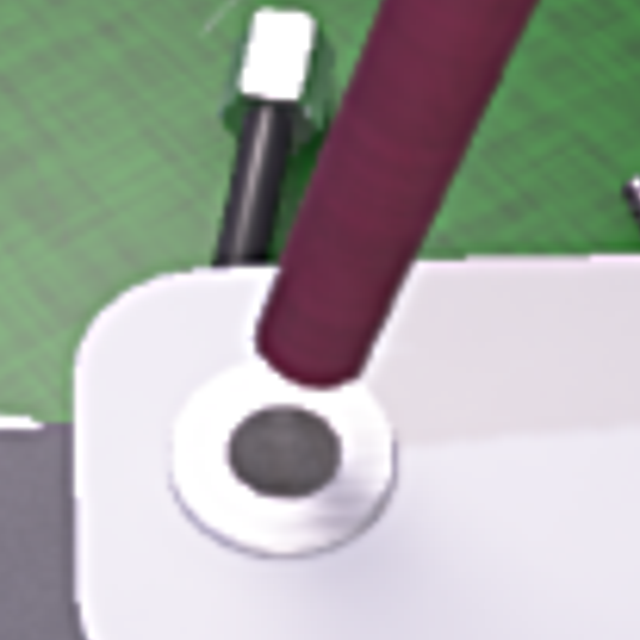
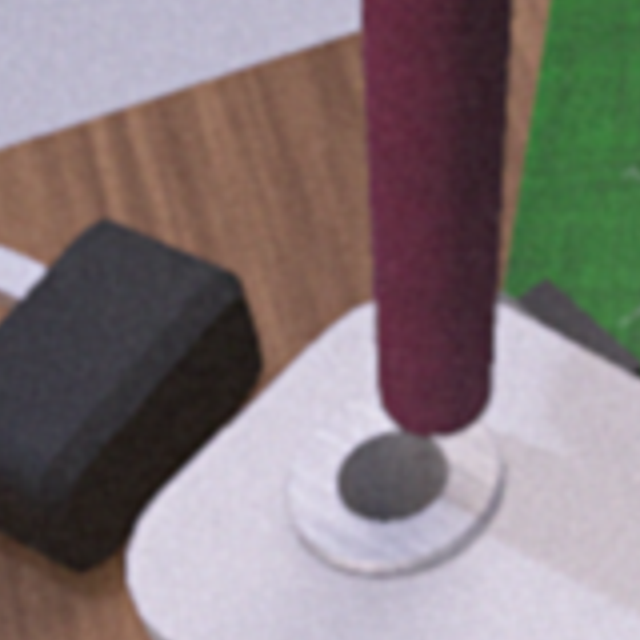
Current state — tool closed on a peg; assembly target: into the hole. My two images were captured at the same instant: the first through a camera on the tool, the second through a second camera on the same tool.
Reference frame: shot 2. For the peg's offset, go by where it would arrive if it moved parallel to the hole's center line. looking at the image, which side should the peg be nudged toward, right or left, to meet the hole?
left
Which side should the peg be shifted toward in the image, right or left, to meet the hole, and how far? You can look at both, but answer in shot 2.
Left, 4.6 mm
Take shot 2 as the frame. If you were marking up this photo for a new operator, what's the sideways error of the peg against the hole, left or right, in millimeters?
Right, 4.6 mm
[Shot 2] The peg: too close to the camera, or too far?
Too far
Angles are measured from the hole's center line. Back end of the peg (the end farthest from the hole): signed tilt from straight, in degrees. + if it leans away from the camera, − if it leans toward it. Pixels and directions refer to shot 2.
-10.7°
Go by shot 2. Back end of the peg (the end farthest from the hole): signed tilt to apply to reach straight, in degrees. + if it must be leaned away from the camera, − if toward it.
10.7°
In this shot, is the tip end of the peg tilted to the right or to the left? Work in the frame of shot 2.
It's tilted to the left.
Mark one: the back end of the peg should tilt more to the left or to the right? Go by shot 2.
left
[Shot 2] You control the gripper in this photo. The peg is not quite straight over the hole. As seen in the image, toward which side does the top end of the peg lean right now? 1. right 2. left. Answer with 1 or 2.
1
